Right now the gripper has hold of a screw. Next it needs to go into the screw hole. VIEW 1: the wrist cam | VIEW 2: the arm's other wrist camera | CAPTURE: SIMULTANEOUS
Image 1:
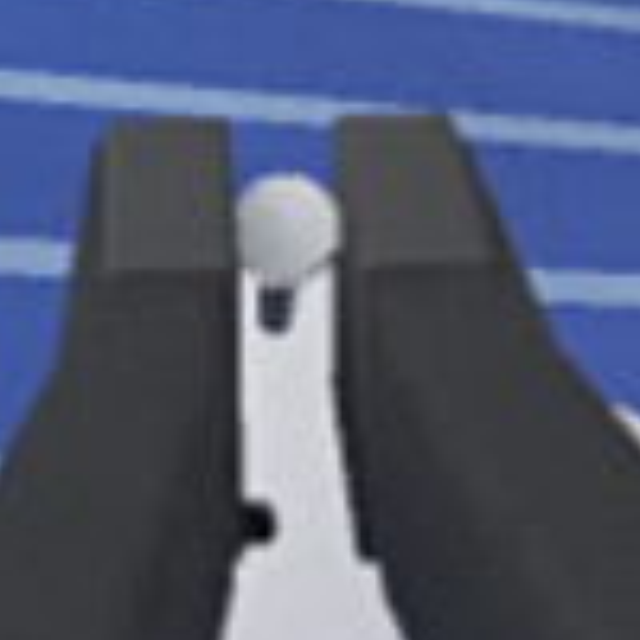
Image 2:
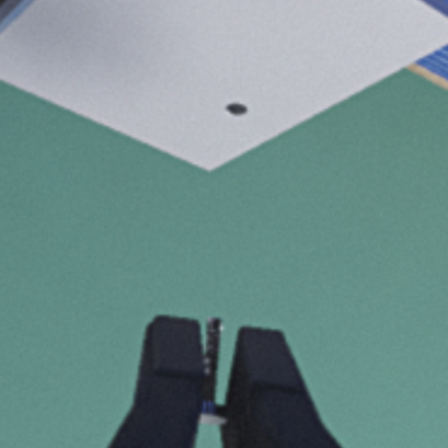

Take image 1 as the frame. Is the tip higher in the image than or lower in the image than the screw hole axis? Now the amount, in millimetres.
Higher, 4 mm
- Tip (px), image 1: (274, 319)
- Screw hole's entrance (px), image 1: (255, 522)
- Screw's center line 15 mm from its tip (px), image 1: (283, 247)
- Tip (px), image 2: (214, 319)
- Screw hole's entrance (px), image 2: (236, 109)
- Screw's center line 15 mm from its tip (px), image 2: (208, 397)
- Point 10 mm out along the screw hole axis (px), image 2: (232, 153)
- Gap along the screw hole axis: 43 mm
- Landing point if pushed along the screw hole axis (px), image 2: (231, 119)
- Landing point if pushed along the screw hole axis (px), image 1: (256, 478)
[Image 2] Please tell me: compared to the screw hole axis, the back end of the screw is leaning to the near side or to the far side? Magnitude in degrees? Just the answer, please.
0°
